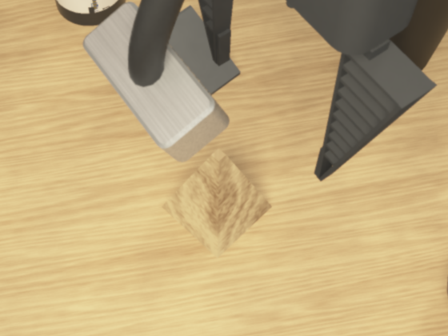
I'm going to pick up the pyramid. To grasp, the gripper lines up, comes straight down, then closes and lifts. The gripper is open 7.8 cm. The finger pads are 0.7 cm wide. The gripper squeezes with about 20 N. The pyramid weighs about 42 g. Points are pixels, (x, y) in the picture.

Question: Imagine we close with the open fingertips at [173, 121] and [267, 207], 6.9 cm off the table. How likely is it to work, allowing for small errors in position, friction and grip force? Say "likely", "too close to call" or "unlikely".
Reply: too close to call
